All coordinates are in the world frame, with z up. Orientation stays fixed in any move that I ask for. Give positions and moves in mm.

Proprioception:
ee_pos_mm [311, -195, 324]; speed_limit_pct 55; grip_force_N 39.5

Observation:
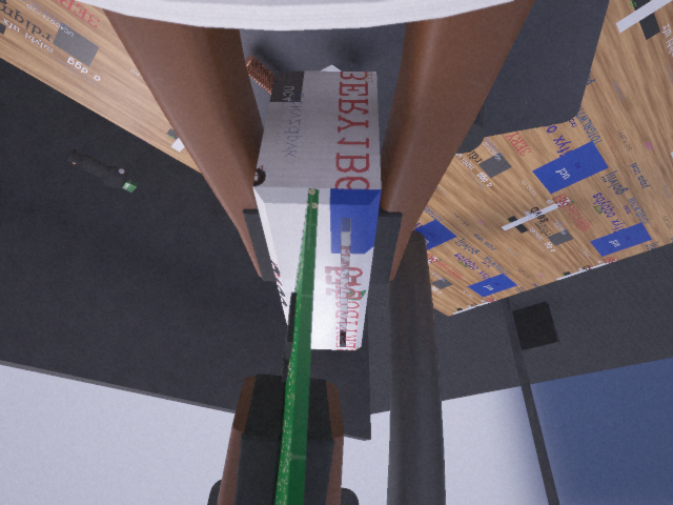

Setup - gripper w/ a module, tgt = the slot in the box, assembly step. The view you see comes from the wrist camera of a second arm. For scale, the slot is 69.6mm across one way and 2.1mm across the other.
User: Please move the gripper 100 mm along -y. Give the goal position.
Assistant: [311, -295, 324]
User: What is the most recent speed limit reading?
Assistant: 55%
